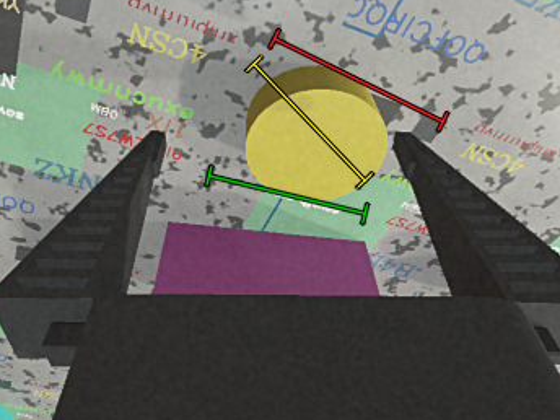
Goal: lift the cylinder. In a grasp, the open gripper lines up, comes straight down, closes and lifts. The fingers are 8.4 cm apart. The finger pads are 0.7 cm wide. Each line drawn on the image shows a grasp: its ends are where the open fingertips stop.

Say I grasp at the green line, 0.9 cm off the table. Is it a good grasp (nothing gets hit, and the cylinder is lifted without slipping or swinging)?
No
